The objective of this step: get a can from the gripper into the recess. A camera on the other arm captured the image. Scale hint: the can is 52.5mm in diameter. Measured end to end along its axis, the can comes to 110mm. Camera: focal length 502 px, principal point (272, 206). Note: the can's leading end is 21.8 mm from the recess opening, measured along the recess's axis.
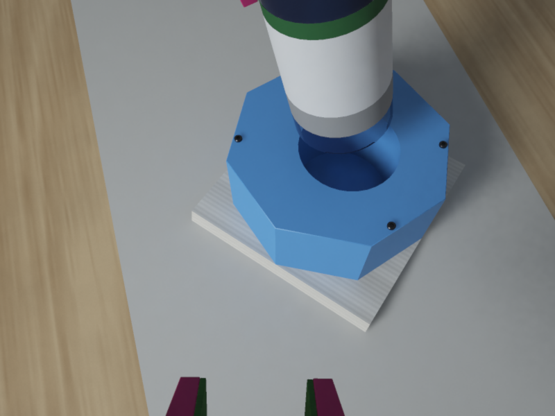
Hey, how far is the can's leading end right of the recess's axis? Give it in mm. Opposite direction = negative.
-7

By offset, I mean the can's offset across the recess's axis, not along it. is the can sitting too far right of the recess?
no

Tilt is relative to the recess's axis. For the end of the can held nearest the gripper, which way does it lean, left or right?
left

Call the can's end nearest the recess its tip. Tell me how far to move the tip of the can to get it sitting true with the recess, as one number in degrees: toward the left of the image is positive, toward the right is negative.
12°

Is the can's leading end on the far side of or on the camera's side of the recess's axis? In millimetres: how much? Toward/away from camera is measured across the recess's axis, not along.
4 mm to the far side

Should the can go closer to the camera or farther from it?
Closer

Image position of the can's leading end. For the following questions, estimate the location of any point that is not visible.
(343, 115)

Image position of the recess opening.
(349, 147)

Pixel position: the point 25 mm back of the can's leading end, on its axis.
(338, 84)

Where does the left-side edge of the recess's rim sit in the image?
(299, 138)

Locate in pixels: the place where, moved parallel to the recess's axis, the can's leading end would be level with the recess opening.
(338, 139)

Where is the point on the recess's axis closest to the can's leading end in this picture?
(354, 123)
